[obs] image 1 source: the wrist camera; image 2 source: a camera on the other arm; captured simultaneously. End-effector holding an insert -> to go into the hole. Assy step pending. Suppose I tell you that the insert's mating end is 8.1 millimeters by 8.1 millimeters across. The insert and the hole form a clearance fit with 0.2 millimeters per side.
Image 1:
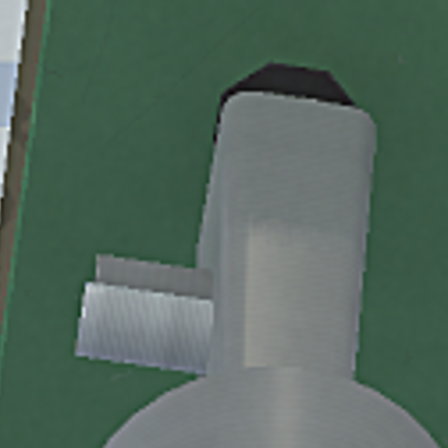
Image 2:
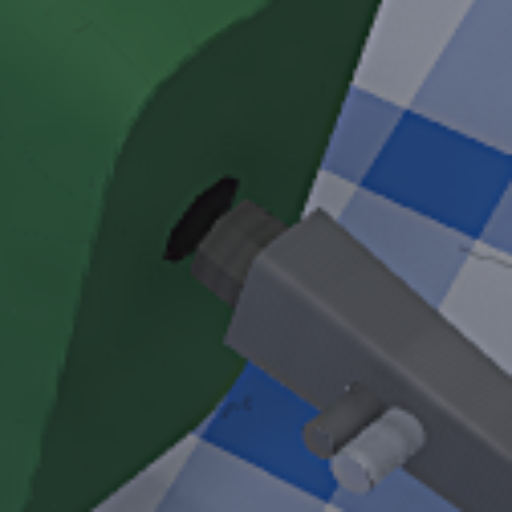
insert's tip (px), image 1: (287, 150)
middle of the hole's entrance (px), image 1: (287, 129)
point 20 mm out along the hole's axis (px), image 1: (281, 289)
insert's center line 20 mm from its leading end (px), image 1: (279, 315)
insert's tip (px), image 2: (223, 237)
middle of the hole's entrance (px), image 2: (201, 219)
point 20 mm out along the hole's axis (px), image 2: (377, 358)
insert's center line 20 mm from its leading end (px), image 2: (400, 378)
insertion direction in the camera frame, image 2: [-0.66, -0.63, 0.41]
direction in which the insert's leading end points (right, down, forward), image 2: [-0.66, -0.63, 0.41]
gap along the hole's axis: 2.6 mm
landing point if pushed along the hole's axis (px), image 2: (201, 220)
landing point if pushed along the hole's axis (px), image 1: (288, 131)
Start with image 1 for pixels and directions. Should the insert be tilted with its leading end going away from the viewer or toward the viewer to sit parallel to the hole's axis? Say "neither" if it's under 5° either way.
neither
